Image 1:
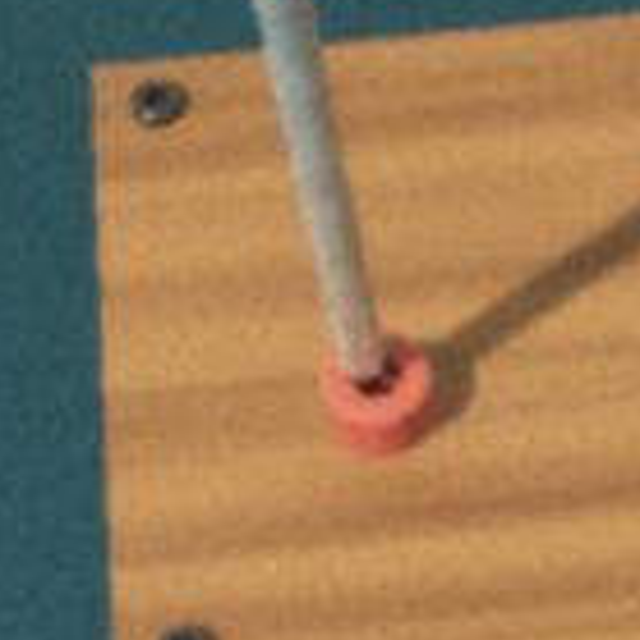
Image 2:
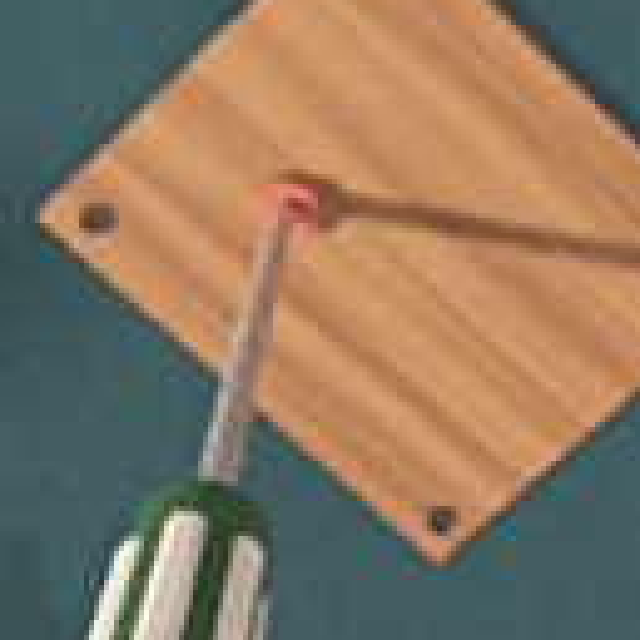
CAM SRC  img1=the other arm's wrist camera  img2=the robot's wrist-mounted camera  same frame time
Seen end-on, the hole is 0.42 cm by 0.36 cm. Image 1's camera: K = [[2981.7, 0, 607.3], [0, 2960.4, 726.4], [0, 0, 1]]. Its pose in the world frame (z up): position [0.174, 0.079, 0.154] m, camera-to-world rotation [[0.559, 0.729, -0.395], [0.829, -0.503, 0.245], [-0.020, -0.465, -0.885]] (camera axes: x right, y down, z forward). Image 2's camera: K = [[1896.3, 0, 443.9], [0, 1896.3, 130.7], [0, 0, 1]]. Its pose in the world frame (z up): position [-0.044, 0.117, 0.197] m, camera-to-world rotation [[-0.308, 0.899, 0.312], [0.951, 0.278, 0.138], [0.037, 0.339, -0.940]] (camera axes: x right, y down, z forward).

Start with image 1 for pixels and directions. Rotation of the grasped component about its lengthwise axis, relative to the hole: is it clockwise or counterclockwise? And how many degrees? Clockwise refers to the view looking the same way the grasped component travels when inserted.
Can't tell exactly from this view: somewhere between 2.0° counterclockwise and 31.0° counterclockwise. A closer look or another angle would help.
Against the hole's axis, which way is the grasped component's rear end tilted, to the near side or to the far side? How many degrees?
near side, 2.6°
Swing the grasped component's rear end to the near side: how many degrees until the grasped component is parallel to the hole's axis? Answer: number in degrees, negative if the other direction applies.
-2.6
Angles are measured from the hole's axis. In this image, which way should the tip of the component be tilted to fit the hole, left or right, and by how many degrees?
Left, 1.7 degrees
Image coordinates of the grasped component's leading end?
(363, 362)
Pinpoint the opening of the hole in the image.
(376, 374)
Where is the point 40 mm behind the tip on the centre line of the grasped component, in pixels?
(292, 41)
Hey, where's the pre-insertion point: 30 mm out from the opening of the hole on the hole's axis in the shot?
(338, 129)
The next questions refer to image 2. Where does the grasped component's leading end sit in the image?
(282, 212)
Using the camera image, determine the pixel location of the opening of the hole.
(286, 214)
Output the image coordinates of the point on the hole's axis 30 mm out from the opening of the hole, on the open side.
(276, 310)
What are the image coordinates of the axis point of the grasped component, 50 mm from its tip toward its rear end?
(238, 394)
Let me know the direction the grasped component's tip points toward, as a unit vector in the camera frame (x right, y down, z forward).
[0.02, -0.35, 0.94]
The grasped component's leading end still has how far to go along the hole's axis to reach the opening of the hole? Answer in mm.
1.5 mm
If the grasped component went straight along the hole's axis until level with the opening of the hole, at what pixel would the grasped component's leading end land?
(282, 208)
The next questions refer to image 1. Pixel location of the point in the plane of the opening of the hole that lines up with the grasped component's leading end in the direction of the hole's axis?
(365, 373)
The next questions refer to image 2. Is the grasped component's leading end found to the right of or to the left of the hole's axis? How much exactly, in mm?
left, 0.6 mm
